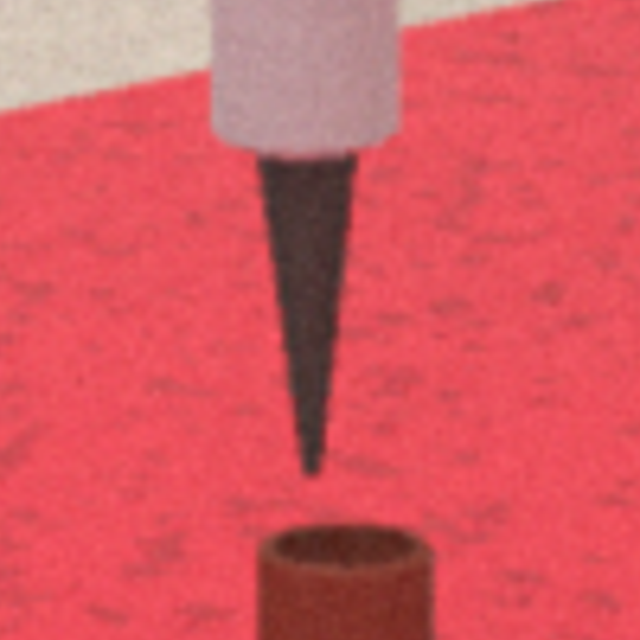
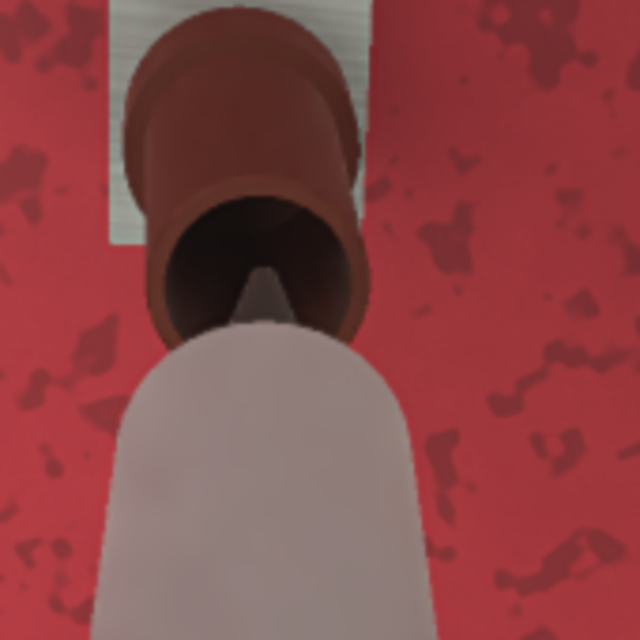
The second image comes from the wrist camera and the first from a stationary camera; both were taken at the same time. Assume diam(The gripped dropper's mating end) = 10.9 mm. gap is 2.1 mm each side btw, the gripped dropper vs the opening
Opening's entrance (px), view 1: (344, 545)
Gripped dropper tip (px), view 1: (311, 473)
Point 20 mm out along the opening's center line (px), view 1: (343, 357)
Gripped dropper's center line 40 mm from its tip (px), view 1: (305, 95)
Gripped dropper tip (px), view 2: (263, 280)
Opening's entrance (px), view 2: (258, 286)
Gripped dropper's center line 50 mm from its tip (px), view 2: (263, 547)
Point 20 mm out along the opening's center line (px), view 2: (269, 379)
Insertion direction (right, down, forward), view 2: [-0.04, -0.48, 0.88]
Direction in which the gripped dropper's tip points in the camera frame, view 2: [0.00, -0.46, 0.89]
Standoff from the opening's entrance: 8.0 mm
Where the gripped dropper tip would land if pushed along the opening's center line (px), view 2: (259, 246)
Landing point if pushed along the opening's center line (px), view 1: (312, 548)
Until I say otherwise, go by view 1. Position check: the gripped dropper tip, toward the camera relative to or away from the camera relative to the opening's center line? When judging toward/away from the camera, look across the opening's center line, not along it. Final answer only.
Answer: Toward
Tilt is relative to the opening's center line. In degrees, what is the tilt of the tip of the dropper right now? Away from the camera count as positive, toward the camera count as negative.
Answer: +3°
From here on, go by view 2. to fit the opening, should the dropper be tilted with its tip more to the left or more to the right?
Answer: left
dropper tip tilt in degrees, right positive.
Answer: 2
